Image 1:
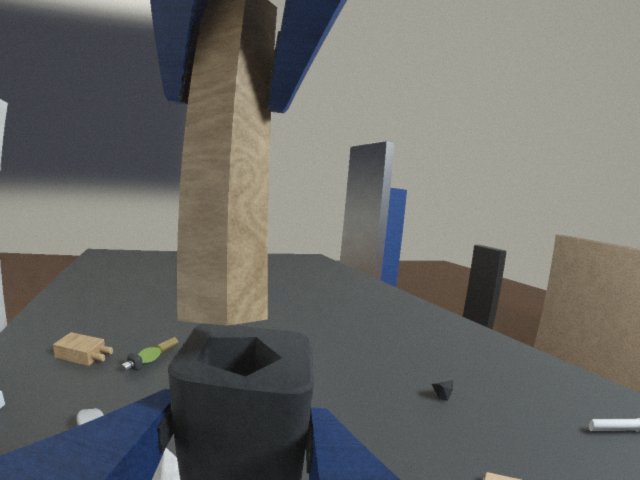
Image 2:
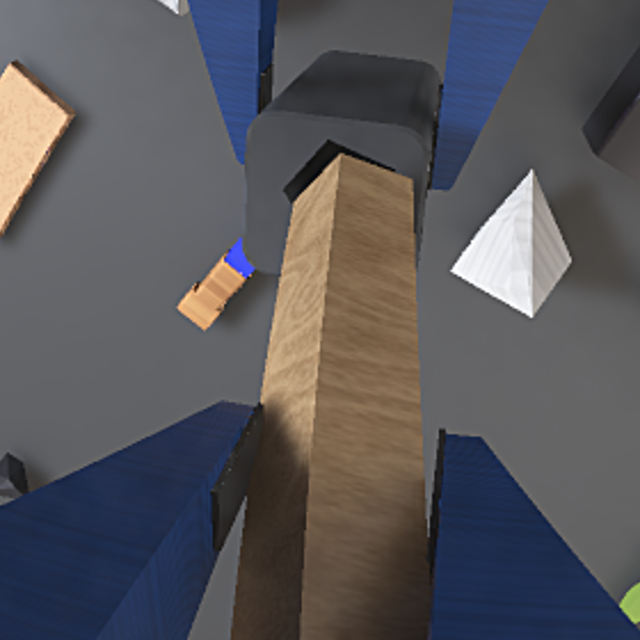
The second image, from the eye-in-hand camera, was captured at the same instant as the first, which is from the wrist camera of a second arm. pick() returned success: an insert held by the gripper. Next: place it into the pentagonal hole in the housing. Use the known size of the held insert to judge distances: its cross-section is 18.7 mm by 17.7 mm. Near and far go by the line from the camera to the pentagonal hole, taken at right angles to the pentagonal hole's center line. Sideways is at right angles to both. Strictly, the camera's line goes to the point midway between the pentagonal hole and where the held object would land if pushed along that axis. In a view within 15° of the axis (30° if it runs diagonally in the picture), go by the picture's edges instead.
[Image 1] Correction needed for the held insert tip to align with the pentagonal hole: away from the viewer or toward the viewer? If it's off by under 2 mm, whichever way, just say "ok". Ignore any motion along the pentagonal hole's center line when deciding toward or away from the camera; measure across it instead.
ok
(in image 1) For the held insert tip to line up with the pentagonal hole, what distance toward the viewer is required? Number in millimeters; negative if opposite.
-1.4
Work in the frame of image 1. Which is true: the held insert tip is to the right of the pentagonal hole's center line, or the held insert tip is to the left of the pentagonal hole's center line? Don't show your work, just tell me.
Left
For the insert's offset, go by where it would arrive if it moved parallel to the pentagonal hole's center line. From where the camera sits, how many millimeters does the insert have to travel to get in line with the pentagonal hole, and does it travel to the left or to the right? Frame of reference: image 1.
3.8 mm, to the right
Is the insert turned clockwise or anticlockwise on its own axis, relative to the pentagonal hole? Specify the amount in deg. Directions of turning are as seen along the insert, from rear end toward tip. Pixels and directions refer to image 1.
0°
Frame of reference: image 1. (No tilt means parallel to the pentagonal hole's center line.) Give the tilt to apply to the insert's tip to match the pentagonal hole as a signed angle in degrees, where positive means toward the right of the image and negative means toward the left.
-3°
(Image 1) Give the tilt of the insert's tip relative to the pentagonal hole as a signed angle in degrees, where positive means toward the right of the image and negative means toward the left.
+3°
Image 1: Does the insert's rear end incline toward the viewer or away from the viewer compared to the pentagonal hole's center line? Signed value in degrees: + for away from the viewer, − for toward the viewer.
15
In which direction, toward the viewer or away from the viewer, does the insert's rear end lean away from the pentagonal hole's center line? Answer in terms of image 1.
Away
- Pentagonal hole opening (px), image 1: (237, 353)
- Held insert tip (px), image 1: (221, 318)
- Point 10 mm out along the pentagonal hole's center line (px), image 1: (239, 312)
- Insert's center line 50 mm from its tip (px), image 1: (229, 94)
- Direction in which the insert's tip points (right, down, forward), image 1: [0.00, 1.00, -0.08]
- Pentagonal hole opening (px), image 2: (342, 197)
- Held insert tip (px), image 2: (357, 207)
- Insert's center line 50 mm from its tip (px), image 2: (343, 469)
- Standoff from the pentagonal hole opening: 8.9 mm
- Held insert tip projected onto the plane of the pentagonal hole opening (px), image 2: (364, 188)
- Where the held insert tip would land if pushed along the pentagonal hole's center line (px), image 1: (220, 355)
